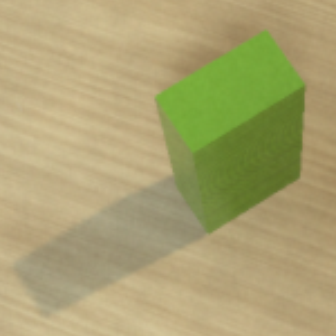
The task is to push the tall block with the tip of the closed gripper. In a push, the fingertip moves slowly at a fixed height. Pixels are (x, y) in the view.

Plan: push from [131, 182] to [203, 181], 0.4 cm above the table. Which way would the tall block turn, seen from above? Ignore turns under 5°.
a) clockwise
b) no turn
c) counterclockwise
b
